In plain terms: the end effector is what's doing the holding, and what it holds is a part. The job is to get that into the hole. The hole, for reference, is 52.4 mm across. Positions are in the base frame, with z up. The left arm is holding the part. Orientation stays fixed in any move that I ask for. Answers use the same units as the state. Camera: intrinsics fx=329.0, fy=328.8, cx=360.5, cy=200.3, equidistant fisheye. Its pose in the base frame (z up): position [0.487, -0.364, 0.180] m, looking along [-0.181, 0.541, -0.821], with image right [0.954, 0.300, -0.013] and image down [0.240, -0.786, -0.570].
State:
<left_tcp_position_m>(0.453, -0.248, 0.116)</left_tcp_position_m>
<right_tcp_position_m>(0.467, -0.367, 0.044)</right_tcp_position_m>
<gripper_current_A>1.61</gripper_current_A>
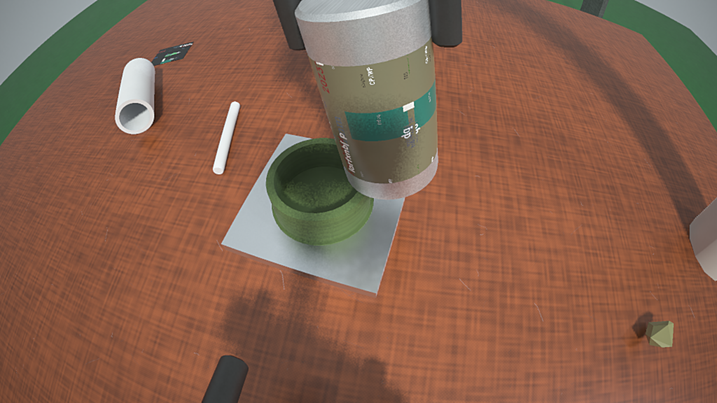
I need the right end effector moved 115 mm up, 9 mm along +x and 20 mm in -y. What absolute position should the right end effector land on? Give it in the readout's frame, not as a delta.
(0.476, -0.387, 0.159)
